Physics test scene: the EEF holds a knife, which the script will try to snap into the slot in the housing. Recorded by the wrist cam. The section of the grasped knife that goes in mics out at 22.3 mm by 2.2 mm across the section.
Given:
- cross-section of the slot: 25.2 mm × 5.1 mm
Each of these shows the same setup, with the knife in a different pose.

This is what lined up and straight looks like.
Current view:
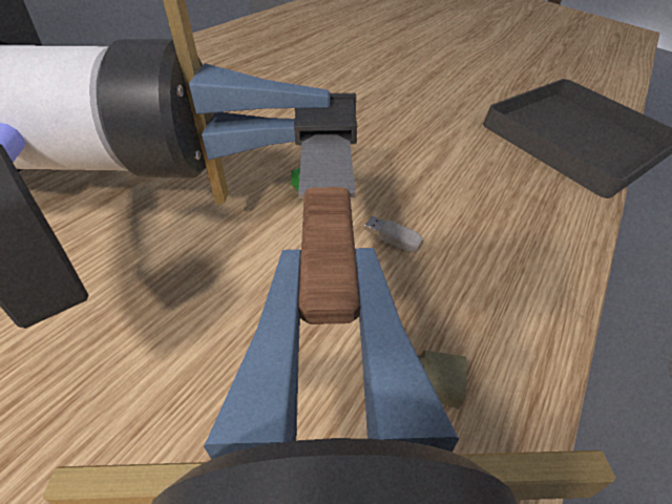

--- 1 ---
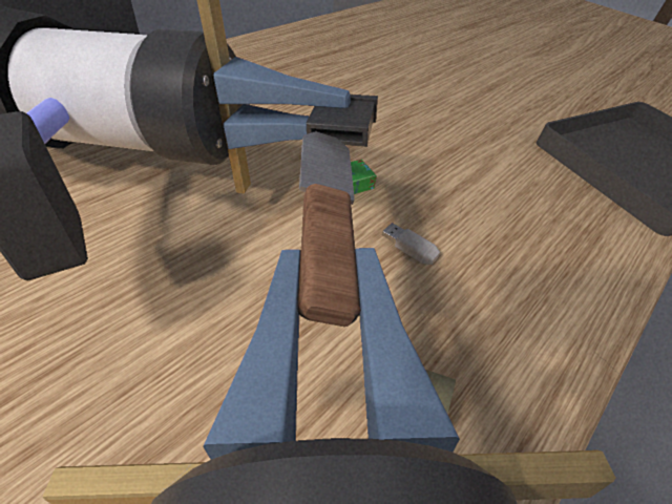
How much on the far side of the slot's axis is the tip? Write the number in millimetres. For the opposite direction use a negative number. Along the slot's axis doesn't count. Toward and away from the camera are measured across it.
1.8

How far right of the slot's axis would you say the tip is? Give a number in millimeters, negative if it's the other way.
-4.8

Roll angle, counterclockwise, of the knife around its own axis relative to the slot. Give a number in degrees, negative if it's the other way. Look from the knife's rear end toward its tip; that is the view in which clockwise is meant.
-19

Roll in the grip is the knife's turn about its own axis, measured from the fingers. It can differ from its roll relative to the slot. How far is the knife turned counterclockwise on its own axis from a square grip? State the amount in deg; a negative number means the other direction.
-19

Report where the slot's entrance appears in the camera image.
(336, 135)

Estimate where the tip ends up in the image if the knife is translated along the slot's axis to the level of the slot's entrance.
(326, 134)

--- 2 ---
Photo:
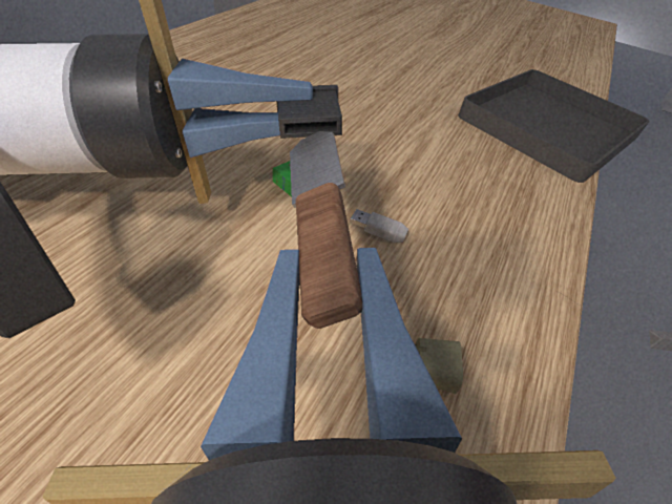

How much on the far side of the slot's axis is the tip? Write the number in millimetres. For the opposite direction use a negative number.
3.7

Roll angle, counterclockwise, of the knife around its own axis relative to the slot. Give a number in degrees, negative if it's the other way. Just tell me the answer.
23

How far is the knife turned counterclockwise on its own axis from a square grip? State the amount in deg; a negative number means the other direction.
23

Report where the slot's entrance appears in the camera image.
(310, 127)

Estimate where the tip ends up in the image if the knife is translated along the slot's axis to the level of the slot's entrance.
(310, 134)

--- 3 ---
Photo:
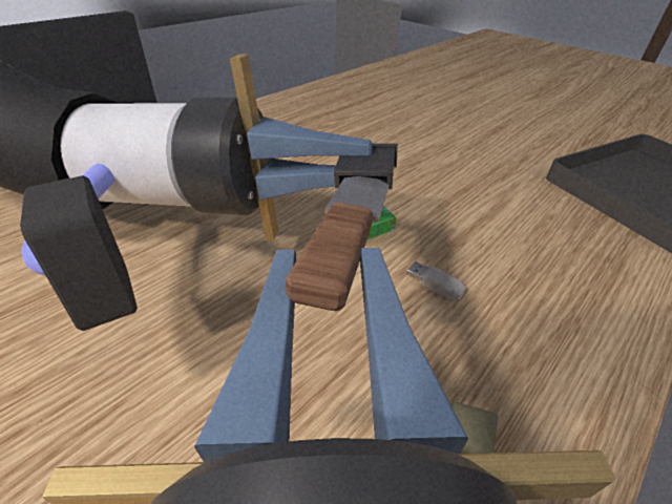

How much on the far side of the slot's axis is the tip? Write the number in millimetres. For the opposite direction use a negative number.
-1.9

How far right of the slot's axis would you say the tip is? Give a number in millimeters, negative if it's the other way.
2.6

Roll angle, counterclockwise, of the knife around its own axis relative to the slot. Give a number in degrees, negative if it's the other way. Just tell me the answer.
-7

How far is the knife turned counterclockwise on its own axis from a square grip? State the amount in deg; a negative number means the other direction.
-6

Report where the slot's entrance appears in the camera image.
(363, 180)

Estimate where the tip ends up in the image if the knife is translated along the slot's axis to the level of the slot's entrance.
(368, 178)

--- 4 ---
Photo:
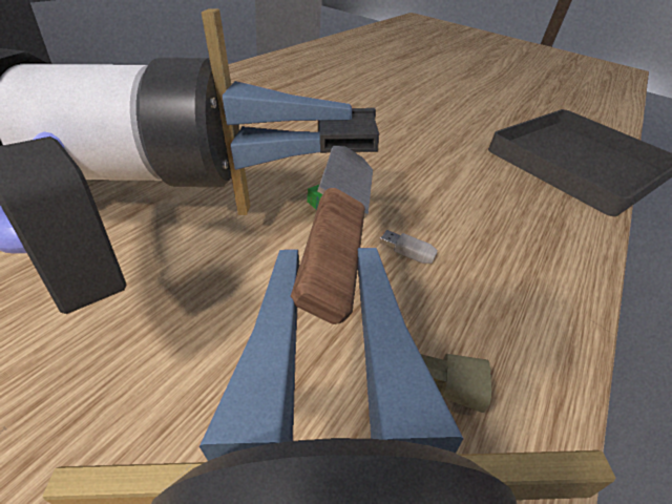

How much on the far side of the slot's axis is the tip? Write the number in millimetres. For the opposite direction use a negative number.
1.5

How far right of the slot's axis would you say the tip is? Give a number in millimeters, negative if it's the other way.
1.5

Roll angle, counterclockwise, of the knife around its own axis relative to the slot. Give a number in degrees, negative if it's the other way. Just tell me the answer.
-30

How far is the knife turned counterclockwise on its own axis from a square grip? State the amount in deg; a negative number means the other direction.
-30

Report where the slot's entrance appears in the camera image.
(349, 143)

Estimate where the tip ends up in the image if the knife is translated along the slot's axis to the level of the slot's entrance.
(352, 145)

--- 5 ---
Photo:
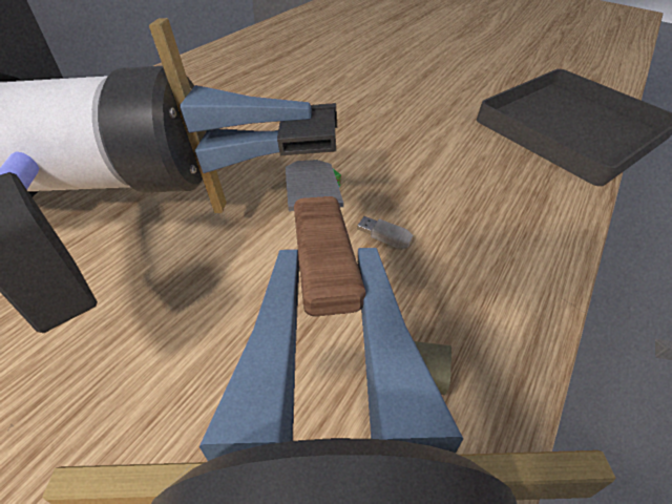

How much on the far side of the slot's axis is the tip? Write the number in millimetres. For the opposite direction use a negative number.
2.0

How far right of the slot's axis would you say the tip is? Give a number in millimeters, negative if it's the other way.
0.4

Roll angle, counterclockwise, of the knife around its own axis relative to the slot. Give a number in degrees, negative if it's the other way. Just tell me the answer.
-4

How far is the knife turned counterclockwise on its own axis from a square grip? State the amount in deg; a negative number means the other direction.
0

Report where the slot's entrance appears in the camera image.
(307, 145)

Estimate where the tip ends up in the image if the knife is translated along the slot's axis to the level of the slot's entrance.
(307, 149)

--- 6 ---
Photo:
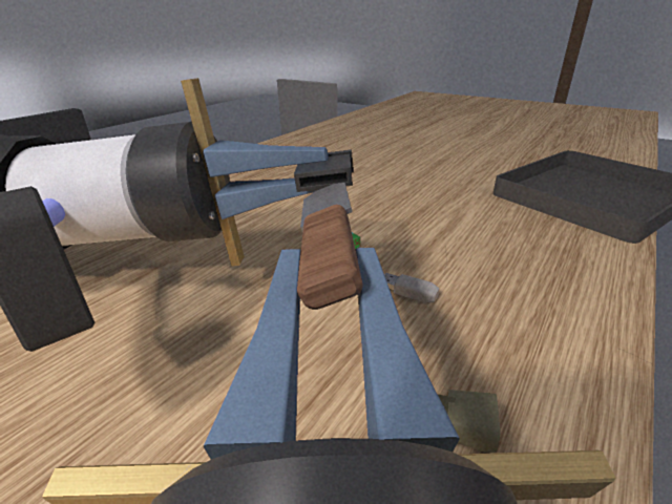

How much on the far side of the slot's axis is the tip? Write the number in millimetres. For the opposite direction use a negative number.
3.6

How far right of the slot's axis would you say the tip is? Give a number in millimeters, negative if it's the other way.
1.2

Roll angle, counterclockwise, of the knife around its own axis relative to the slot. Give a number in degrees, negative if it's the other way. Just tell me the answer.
15

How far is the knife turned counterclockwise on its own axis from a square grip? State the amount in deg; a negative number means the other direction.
21

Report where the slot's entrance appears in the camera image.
(323, 180)

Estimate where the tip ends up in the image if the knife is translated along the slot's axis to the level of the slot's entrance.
(324, 186)

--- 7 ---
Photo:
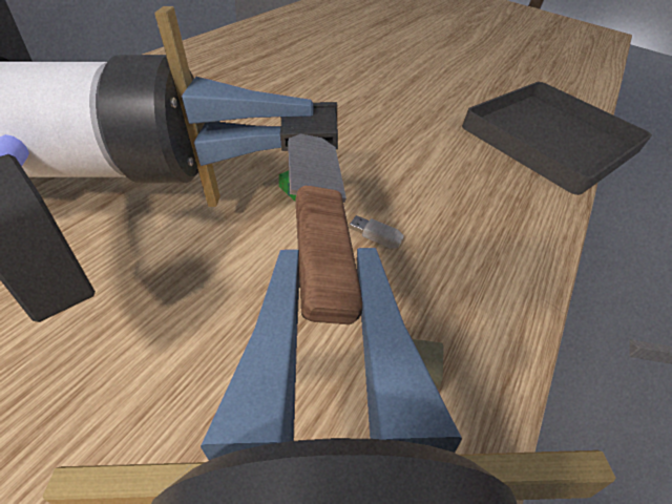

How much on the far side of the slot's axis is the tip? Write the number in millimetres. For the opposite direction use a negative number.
-10.2

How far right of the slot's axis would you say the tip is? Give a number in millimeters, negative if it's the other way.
0.8

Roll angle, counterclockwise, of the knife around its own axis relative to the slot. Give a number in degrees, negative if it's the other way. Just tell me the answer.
-15

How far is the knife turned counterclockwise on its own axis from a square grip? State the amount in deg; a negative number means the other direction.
-15

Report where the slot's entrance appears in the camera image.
(309, 142)

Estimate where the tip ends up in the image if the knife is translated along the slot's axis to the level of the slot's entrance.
(310, 123)
